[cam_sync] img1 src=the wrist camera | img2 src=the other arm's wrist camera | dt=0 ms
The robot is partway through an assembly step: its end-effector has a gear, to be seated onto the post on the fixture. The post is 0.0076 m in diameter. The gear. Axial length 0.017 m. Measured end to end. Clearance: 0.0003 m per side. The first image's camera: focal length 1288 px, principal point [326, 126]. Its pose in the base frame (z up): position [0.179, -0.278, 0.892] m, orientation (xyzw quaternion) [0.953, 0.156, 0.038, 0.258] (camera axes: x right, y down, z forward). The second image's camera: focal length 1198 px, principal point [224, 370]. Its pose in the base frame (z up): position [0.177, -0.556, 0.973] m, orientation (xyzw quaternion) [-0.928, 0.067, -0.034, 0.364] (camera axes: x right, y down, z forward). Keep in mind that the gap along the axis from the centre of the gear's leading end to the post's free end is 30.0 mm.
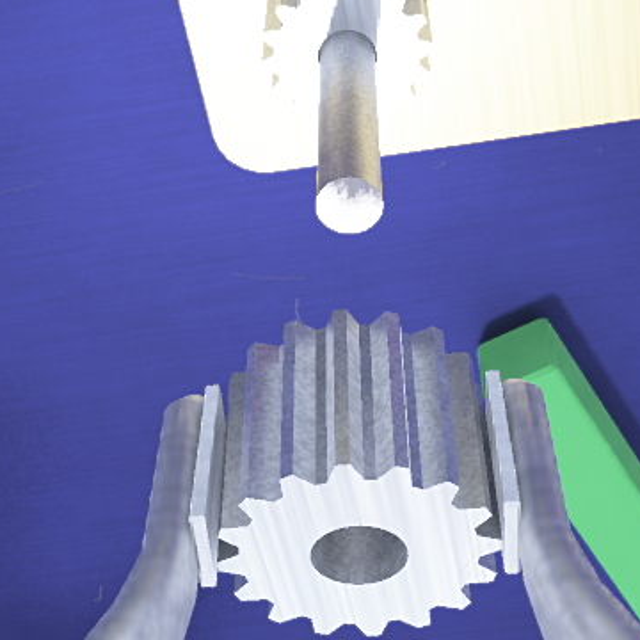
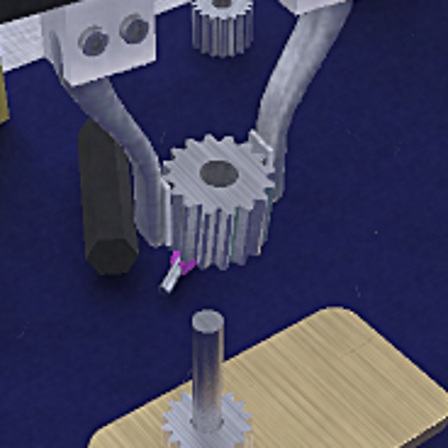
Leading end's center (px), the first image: [354, 399]
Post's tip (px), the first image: [349, 205]
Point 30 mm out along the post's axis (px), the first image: [352, 384]
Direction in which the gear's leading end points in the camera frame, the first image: [0.00, -0.60, 0.80]
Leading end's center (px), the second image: [213, 229]
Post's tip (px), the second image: [207, 321]
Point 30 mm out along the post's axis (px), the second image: [208, 225]
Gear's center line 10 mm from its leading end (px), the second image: [216, 197]
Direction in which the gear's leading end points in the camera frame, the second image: [-0.08, 0.60, 0.80]
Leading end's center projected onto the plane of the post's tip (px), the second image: [212, 326]
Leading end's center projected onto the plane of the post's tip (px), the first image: [351, 219]
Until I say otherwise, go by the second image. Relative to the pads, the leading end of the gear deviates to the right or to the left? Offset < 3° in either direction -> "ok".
ok
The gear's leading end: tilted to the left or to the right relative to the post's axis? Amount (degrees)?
Left, 4°
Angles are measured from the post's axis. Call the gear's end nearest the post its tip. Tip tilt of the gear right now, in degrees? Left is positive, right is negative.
+4°
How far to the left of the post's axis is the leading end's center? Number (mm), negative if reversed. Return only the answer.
-1.1
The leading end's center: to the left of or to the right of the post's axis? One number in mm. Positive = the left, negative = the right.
-1.1
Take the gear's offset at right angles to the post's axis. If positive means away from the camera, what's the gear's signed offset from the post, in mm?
-1.6 mm
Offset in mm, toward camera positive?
1.6 mm
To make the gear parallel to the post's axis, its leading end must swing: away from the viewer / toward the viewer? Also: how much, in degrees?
Toward, 6°
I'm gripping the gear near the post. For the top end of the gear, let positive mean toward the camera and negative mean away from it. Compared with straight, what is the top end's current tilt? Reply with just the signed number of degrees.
6
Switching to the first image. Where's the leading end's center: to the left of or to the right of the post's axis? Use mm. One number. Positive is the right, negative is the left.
0.2
